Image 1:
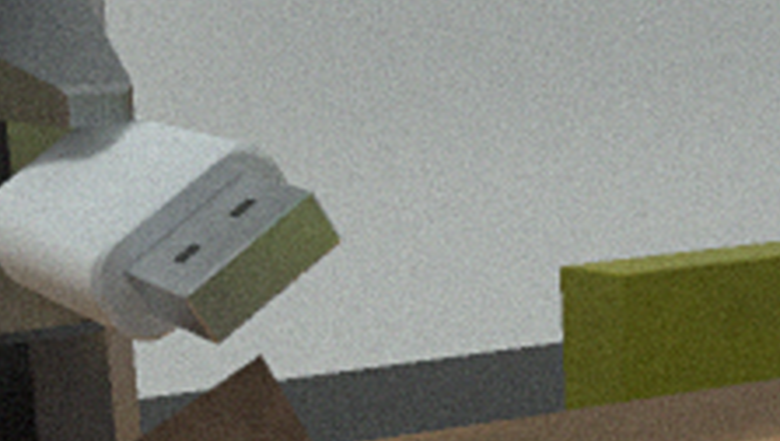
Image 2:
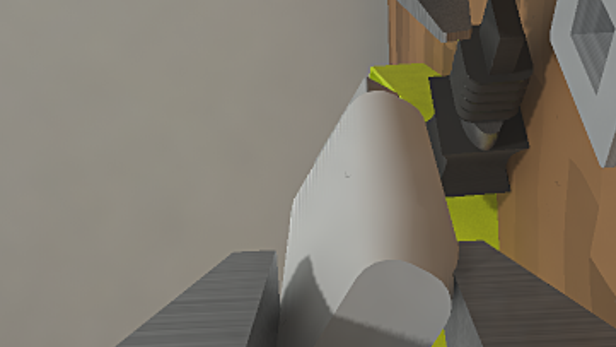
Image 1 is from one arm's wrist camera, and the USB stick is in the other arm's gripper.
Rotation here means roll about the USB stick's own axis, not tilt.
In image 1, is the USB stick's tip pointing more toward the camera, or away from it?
Toward
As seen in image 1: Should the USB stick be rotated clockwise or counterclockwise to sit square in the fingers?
Clockwise
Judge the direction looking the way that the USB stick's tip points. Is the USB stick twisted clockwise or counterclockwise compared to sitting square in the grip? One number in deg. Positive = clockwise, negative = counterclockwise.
32
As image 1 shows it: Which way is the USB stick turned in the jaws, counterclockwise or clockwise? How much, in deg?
Counterclockwise, 32°
